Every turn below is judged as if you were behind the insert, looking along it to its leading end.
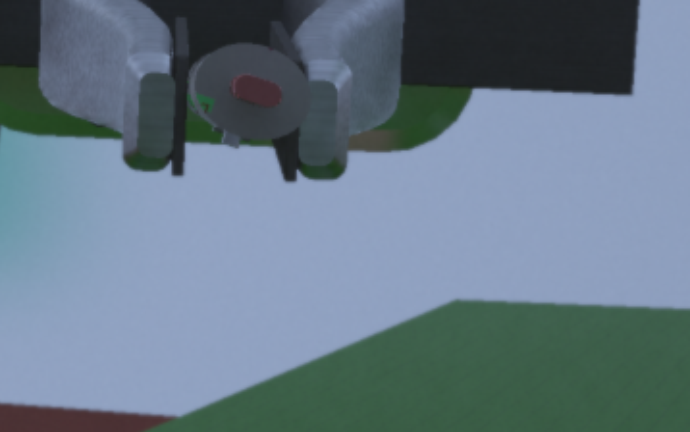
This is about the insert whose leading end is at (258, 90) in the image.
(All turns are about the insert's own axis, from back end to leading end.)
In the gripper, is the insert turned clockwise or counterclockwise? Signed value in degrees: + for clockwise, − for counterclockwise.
-16
